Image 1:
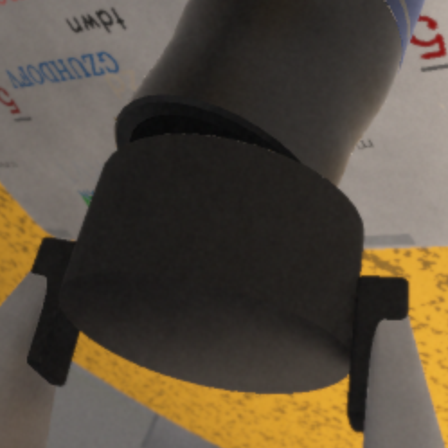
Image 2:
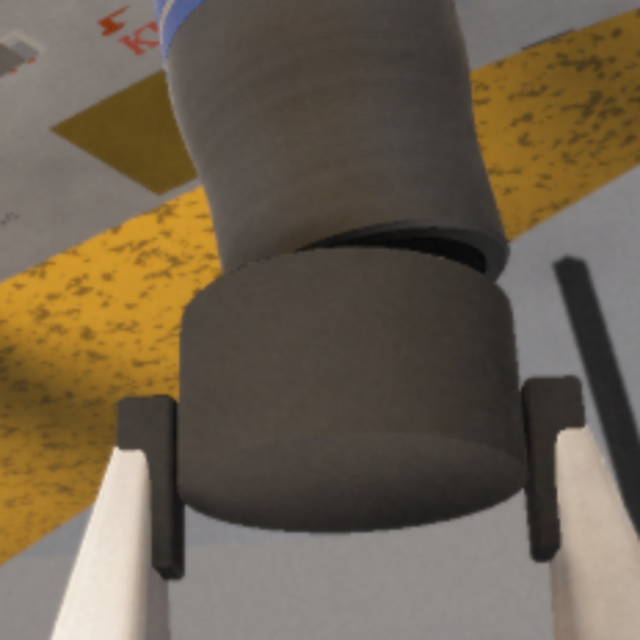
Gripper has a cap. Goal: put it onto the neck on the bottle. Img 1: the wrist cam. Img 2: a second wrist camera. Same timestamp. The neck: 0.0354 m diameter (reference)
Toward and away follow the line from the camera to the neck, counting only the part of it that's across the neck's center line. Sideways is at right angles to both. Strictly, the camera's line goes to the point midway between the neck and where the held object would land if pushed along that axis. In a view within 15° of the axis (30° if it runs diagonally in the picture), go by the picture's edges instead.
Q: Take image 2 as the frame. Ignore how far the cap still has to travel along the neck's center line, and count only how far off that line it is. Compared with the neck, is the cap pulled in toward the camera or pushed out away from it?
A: Pulled in
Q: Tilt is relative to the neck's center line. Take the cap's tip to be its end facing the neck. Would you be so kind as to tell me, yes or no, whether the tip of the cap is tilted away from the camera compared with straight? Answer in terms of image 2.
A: Yes
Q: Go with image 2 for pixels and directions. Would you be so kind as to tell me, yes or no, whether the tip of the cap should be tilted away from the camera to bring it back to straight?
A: No
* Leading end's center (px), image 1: (230, 217)
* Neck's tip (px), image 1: (213, 184)
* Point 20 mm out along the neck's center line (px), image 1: (157, 291)
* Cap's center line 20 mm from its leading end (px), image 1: (203, 339)
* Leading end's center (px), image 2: (346, 325)
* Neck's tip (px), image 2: (373, 292)
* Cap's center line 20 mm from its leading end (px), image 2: (353, 484)
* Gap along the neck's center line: 4.0 mm
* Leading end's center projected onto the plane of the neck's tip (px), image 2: (339, 295)
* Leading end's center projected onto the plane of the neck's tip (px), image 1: (240, 196)
